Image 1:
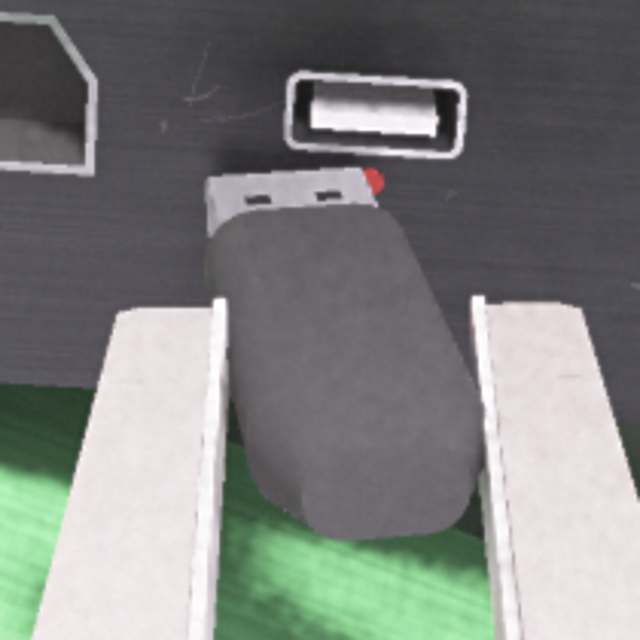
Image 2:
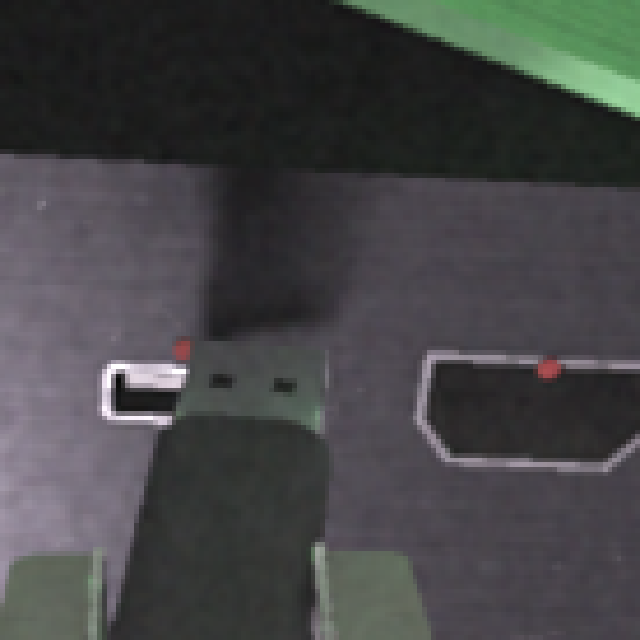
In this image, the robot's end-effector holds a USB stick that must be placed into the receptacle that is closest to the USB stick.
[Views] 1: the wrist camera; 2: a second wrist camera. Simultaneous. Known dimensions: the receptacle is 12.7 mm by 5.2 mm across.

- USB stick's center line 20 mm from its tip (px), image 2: (231, 519)
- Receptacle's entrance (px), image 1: (375, 115)
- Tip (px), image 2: (260, 363)
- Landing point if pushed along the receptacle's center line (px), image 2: (259, 344)
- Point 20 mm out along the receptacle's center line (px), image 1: (380, 211)

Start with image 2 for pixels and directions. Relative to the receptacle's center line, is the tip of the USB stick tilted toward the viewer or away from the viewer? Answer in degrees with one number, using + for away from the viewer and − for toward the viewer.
0
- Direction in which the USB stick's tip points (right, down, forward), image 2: [0.15, -0.58, 0.80]
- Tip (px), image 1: (284, 198)
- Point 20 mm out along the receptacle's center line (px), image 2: (180, 551)
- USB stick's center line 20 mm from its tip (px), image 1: (321, 304)

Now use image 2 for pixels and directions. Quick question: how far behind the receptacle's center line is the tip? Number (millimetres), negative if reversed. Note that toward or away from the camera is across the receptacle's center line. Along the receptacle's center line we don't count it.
-5.6

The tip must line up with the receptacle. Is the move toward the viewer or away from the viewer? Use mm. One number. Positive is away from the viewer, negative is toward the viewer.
5.6
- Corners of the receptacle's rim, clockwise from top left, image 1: (294, 77), (460, 88), (455, 152), (290, 142)
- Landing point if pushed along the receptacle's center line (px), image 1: (285, 186)

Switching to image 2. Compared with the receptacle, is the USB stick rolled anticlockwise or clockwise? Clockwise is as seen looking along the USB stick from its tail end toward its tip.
Anticlockwise

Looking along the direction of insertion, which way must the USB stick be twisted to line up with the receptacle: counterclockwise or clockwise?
clockwise
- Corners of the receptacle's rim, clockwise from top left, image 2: (111, 369), (253, 376), (248, 421), (108, 414)

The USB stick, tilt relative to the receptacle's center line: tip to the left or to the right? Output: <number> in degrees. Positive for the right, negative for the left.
8

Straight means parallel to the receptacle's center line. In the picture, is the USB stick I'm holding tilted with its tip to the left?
No
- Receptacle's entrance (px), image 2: (180, 395)
